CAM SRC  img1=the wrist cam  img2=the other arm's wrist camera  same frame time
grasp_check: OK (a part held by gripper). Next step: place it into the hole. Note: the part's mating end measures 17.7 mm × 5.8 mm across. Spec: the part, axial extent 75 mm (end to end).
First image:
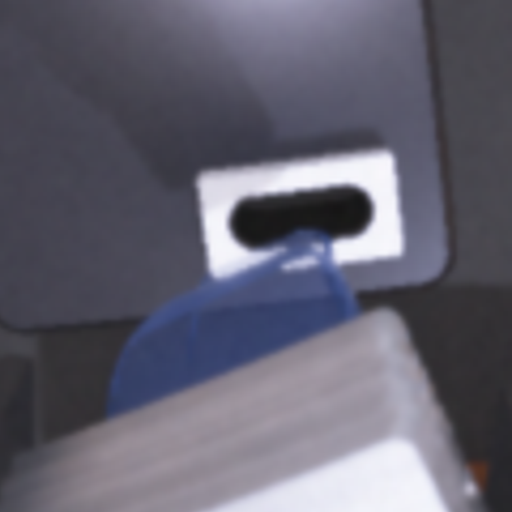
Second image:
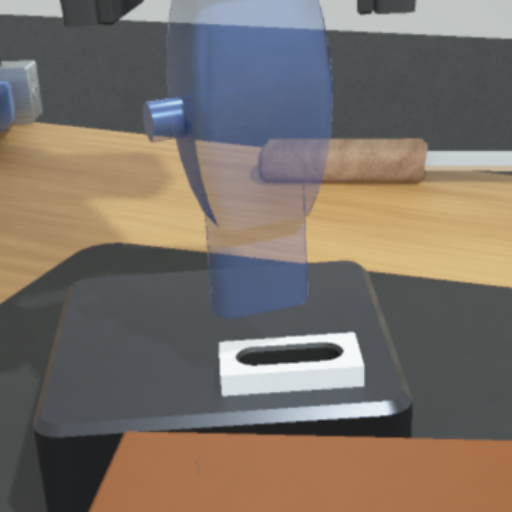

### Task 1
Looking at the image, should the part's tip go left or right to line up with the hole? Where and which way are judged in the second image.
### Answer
right
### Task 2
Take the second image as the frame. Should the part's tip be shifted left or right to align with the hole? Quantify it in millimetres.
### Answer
4.8 mm right
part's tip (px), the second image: (260, 305)
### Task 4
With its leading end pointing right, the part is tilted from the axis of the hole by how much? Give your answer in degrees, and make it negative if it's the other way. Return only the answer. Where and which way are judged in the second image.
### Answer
0
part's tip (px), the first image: (266, 269)
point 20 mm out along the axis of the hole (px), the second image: (284, 251)
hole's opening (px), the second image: (289, 353)
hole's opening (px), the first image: (301, 217)
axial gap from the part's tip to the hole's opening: 11.2 mm
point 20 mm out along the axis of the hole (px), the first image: (304, 268)
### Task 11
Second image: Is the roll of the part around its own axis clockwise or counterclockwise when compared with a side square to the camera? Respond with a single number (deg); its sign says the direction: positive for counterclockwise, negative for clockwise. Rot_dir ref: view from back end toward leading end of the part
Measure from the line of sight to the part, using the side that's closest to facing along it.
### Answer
+19
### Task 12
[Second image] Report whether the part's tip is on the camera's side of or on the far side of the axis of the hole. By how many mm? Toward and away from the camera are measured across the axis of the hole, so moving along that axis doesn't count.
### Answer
2.8 mm to the camera's side
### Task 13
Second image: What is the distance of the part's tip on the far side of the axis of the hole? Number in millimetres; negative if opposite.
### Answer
-2.8
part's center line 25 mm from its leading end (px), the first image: (263, 350)
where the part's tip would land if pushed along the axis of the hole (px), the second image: (263, 362)
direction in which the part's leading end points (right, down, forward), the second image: [0.07, 0.88, 0.46]
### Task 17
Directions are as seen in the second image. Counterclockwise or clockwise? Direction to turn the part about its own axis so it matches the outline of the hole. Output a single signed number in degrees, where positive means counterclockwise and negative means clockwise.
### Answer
-18
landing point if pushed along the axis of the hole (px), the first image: (267, 241)
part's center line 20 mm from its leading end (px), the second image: (254, 197)
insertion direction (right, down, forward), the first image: [0.08, -0.16, 0.98]
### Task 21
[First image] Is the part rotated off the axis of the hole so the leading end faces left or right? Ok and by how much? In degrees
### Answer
0°
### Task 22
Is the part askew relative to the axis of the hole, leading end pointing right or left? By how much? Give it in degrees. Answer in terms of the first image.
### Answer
0°
